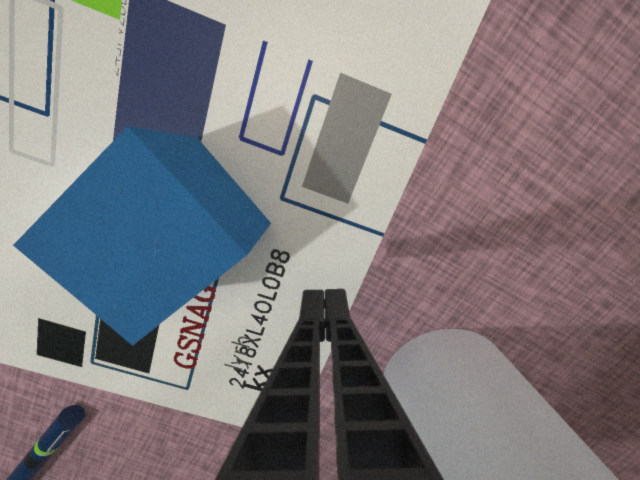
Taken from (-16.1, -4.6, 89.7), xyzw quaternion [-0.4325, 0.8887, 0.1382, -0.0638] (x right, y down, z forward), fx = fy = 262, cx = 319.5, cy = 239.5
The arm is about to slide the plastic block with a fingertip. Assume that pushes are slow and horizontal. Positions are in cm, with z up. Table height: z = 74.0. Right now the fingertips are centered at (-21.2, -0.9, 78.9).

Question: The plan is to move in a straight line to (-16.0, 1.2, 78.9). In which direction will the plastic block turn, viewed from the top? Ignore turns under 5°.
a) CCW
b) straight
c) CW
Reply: a

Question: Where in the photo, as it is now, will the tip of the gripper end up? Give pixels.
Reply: (212, 241)

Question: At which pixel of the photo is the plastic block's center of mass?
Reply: (167, 232)
